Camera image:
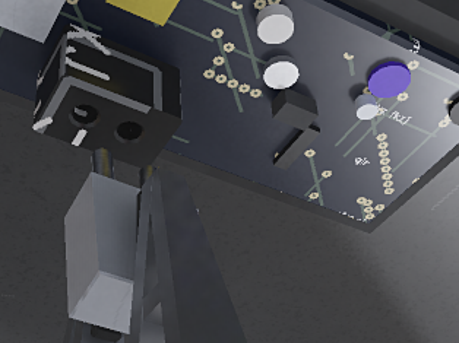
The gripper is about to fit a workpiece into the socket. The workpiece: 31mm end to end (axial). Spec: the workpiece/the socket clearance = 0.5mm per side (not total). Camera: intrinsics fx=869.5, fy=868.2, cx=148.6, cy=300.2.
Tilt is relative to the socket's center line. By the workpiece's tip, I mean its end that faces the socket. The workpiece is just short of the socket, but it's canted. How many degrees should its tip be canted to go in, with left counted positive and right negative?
-4°
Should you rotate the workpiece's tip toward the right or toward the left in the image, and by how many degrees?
Toward the right, 4°
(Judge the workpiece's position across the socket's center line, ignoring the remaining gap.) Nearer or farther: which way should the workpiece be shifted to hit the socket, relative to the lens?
Farther
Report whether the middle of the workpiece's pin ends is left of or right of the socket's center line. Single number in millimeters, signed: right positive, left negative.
3.0
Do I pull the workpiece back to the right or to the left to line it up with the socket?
left
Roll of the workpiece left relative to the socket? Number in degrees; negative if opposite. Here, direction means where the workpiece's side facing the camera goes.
-1
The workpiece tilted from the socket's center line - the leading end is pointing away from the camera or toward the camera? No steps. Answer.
Away
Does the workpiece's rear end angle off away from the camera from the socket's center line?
No
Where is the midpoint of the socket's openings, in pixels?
(107, 124)
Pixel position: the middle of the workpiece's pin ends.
(125, 165)
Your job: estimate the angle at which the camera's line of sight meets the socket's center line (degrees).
44°
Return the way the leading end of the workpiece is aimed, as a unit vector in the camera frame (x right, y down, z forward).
[-0.09, -0.72, 0.69]
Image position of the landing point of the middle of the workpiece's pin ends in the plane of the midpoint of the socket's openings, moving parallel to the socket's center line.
(125, 116)
